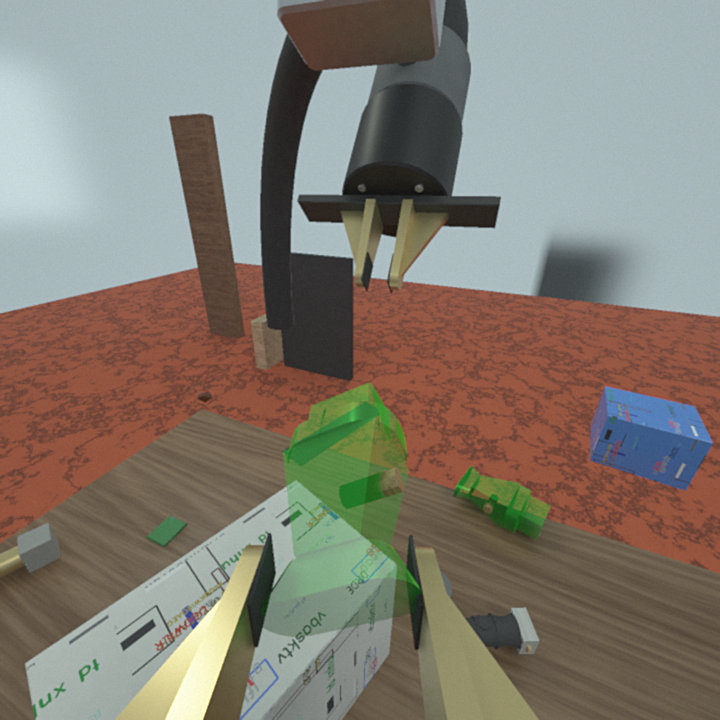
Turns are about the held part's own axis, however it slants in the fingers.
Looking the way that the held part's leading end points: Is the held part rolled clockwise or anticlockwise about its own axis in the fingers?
Anticlockwise

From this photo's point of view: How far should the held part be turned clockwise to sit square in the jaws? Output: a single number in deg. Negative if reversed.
27

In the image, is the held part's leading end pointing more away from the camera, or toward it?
Away

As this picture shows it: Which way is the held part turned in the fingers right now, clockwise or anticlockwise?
Anticlockwise
